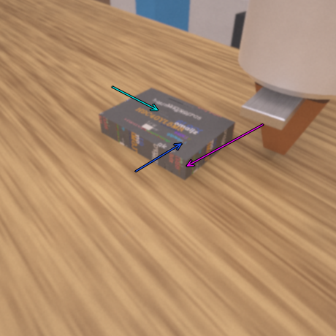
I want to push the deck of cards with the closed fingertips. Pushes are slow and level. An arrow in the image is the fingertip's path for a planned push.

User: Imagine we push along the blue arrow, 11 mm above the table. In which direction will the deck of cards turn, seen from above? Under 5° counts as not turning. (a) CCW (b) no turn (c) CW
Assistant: a
